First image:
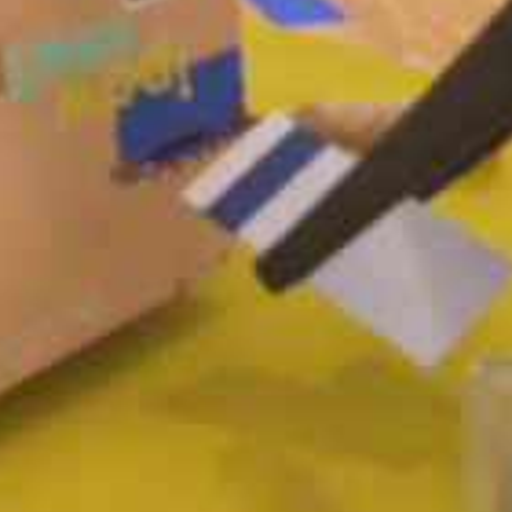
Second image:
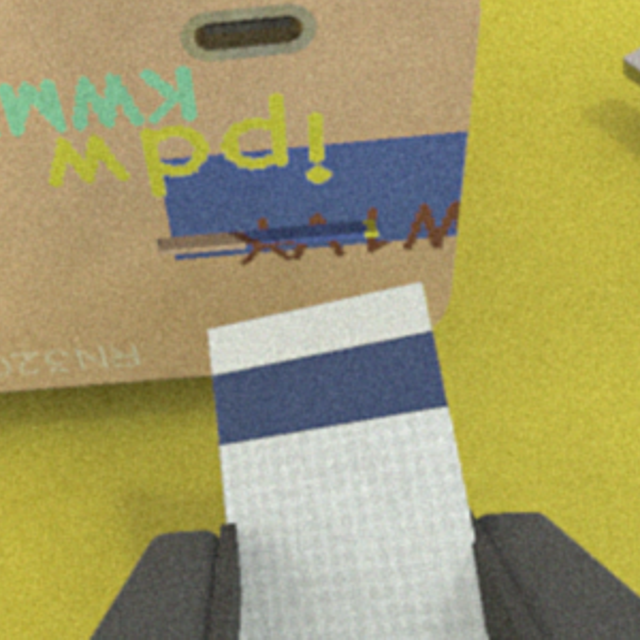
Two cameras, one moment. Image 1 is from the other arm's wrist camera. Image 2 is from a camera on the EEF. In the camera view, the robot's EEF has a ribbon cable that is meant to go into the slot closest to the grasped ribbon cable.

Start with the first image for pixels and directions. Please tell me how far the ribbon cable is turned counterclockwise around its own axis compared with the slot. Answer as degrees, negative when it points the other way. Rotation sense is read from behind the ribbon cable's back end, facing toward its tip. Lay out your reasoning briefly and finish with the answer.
Across its tip, its midline runs from (180, 196) to (274, 111)
Matched to the slot, that would run from (181, 176) to (271, 131)
So it's rolled about 22° counterclockwise
Final answer: 22

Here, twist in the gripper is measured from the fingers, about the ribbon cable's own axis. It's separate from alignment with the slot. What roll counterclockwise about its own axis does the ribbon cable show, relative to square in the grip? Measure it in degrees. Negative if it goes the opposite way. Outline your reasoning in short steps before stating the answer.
Across its tip, its midline runs from (180, 196) to (274, 111)
Square in the fingers, that would run from (181, 176) to (271, 130)
So it's rolled about 22° counterclockwise
Final answer: 22

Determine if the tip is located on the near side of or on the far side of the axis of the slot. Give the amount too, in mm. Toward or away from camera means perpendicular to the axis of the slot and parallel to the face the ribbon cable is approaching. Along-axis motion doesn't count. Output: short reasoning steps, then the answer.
The first image: tip at (228, 152), slot at (165, 153)
The second image: tip at (311, 308), slot at (267, 237)
Let g be the gap along the axis, d the offset away from the first image's camera, and s the offset downward in the first image
s ≈ -2.2 mm
In the first image it looks 8.4 mm out along the axis: 0.74 g + 0.67 d + 0.01 s = 8.4
In the second image it looks 3.2 mm across the axis (right is positive): 0.89 d - 0.46 s = 3.2
Solving: g = 9.2 mm, d = 2.5 mm
Final answer: far side, 2.5 mm

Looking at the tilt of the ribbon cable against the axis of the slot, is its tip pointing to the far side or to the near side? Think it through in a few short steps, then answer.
If it were straight, the ribbon cable would be seen about 51° from end-on
It's seen about 63° from end-on
Its back end leans 63 - 51 = 12° to the far side, so its tip points to the near side
Final answer: near side

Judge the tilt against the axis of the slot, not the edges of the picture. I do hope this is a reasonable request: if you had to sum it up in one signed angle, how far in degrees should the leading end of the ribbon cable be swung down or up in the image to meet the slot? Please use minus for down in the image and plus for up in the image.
-18°

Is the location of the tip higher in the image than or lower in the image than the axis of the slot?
higher

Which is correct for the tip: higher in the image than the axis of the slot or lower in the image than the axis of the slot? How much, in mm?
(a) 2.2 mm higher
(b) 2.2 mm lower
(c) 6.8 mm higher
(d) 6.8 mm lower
a
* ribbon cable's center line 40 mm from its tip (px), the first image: (468, 311)
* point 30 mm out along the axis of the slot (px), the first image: (337, 196)
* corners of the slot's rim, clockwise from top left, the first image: (111, 170), (213, 125), (214, 137), (113, 183)
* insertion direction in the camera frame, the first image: [-0.77, -0.21, 0.61]
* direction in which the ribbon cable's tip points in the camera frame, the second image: [-0.09, -0.89, 0.45]
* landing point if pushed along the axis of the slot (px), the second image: (300, 228)
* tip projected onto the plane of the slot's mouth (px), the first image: (180, 141)
